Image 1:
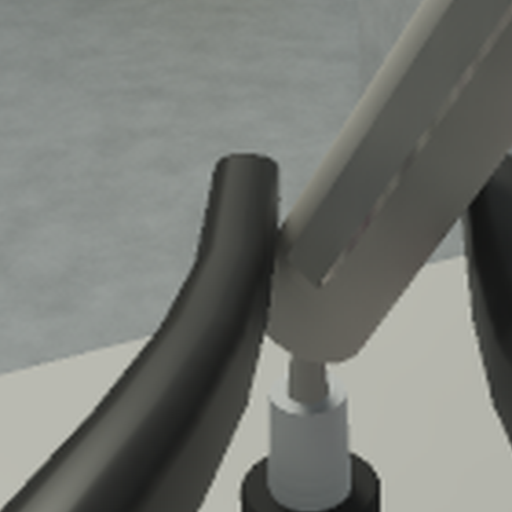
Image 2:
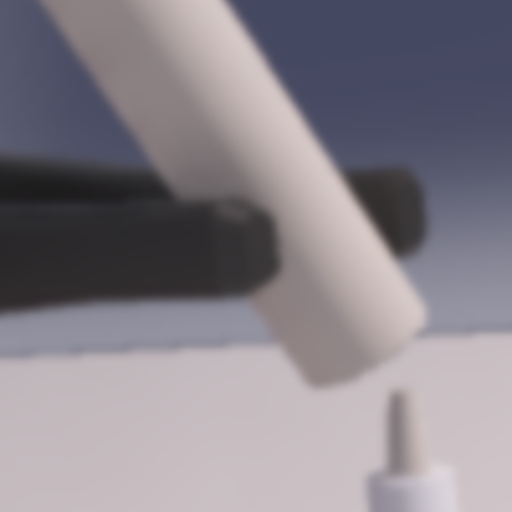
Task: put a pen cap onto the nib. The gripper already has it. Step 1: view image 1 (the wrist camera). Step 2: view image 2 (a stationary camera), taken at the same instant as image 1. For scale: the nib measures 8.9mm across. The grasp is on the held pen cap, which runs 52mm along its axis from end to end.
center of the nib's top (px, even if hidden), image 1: x=306, y=324
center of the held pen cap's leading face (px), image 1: x=305, y=311
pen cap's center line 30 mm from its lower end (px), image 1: x=458, y=89
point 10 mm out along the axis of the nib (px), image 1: x=304, y=238
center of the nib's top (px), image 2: x=402, y=389
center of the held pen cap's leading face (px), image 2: x=366, y=346
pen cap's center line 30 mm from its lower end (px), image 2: x=192, y=87
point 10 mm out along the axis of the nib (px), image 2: x=394, y=284
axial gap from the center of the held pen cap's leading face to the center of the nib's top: 4 mm
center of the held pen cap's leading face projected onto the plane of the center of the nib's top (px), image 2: x=369, y=387
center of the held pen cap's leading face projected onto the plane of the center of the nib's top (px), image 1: x=306, y=345

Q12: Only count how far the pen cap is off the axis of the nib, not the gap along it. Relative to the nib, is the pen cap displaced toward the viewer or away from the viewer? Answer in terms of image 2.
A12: Away from the viewer

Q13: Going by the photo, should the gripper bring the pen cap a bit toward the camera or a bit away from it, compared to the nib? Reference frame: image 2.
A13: A bit toward the camera, 2 mm.

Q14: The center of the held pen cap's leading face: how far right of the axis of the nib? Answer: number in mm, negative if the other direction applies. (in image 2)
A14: -3

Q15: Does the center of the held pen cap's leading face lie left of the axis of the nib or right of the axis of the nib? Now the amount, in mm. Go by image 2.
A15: left, 3 mm

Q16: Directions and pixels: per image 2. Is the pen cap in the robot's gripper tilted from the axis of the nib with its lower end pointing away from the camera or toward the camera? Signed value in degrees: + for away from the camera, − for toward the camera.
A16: +14.8

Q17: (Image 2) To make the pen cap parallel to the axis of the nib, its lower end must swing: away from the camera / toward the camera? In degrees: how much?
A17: toward, 14.8 degrees

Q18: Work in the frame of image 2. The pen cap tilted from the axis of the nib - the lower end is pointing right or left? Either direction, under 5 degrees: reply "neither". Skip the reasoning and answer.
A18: right

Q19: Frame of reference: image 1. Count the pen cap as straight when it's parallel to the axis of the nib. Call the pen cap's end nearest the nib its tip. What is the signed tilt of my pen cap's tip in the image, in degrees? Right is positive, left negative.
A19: -26.2°
